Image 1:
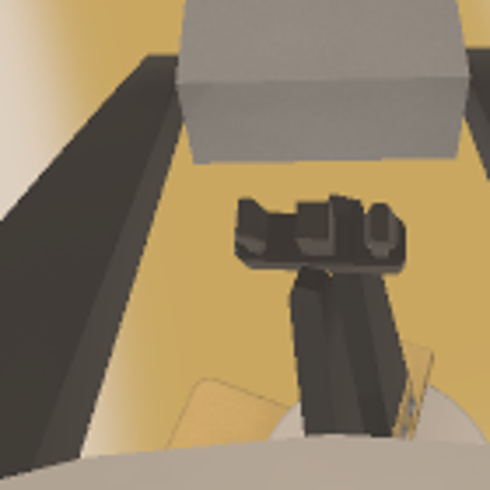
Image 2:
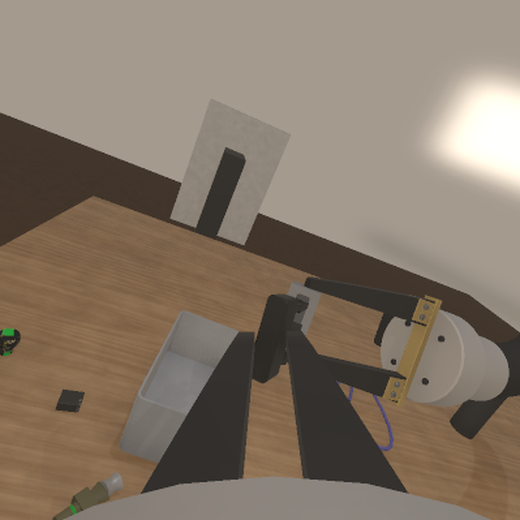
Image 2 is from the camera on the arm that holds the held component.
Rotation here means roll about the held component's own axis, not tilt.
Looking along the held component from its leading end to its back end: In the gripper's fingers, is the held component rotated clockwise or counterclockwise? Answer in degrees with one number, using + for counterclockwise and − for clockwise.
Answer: 19

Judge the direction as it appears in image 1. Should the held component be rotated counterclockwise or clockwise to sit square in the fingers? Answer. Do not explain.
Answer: Clockwise

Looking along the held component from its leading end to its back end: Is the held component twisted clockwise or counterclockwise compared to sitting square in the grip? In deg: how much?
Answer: 19° counterclockwise

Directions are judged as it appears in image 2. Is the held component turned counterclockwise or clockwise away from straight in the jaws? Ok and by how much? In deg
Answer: 19° clockwise
